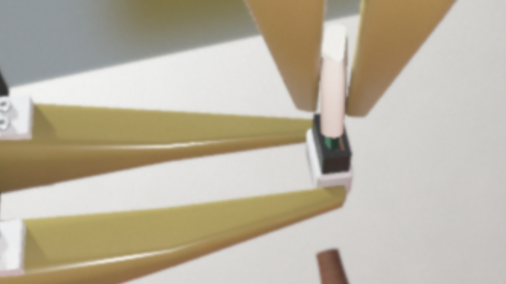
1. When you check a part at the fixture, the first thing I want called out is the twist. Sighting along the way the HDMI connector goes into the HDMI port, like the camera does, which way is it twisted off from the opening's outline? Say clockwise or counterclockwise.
clockwise
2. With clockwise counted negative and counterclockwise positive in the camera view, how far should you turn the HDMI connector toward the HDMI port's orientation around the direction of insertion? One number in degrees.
+16°
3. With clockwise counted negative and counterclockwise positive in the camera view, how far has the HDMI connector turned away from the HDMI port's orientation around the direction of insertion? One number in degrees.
-16°
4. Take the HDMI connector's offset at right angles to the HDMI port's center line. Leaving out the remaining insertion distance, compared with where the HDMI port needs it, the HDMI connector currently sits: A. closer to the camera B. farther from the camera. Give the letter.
A
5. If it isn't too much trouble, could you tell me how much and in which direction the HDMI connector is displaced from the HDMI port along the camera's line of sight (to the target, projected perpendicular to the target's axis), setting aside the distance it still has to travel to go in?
8 mm toward the camera
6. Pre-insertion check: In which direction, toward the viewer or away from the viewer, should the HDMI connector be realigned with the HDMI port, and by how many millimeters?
Away from the viewer, 8 mm
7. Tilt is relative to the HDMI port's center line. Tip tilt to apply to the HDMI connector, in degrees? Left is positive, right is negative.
+4°
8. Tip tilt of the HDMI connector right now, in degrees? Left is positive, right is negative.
-4°
